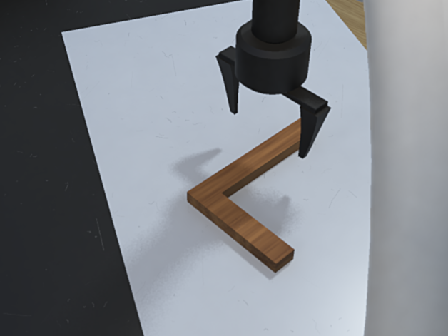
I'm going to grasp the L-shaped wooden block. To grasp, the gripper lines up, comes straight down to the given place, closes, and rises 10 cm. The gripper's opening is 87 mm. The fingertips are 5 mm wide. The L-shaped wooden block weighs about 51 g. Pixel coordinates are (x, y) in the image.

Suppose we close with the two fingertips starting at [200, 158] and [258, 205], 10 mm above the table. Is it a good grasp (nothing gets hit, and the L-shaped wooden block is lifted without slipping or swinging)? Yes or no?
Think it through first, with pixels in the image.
Way in: clear.
The fingers overlap it by 4 mm from their tips.
Width at the pads: 23 mm
Once gripped, the pads press on it head-on.
Weight: about 51 g
Center of mass: [251, 187], 27 mm horizontally from the middle of where it's gripped
The pads can hold that.
Answer: Yes
